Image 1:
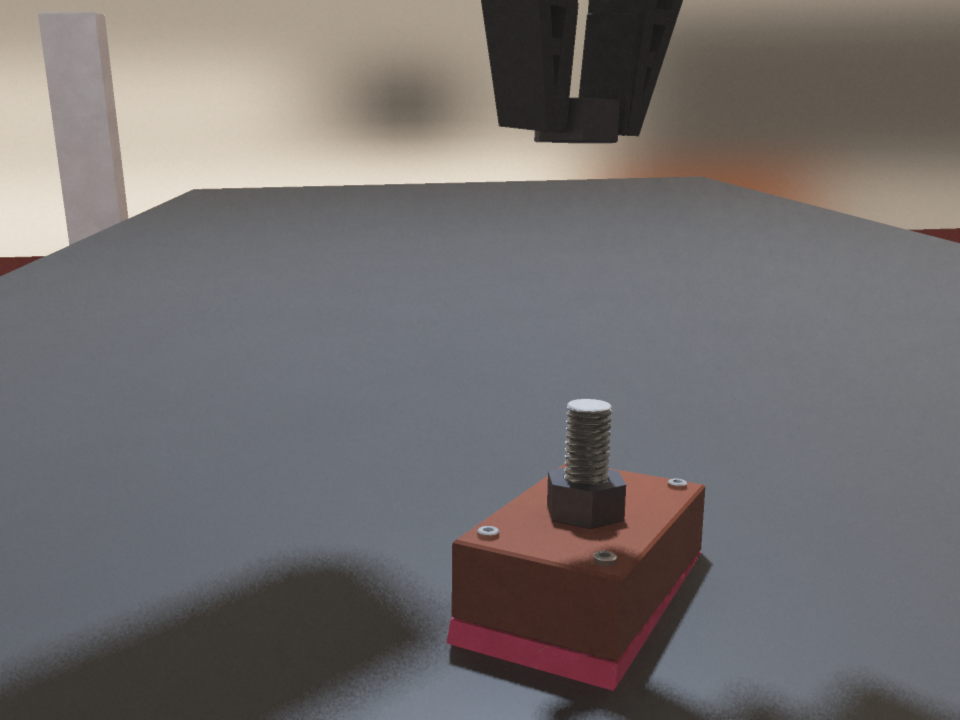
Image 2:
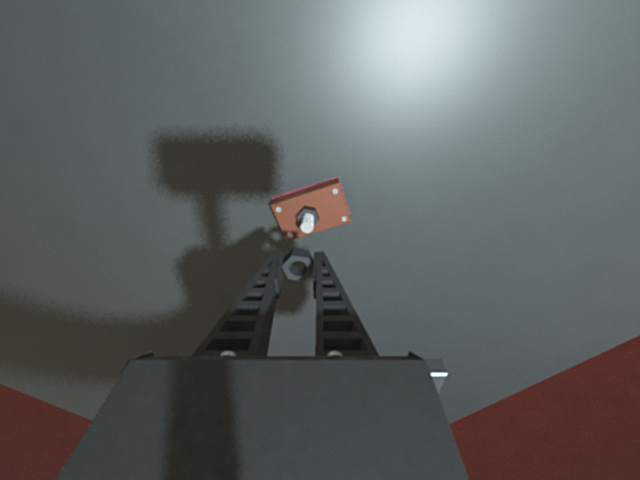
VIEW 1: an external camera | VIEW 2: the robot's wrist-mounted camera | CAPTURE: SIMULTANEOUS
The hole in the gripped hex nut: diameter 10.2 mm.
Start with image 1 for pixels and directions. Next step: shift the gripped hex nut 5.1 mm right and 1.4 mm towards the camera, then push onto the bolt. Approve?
Yes. It's already straight, so go ahead.
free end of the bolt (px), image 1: (589,404)
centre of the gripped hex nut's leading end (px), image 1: (575,142)
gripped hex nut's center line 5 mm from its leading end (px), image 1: (575,117)
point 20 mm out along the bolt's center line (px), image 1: (593,313)
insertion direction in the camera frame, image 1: [-0.02, 0.98, 0.20]
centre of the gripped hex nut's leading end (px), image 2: (299,260)
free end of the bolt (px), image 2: (307,227)
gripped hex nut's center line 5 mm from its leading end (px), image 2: (298,265)
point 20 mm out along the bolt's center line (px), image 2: (305,239)
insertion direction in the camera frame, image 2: [0.00, -0.47, 0.88]
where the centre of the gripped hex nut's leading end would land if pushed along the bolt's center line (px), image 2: (303,221)
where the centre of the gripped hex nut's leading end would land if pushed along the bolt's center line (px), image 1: (565,401)
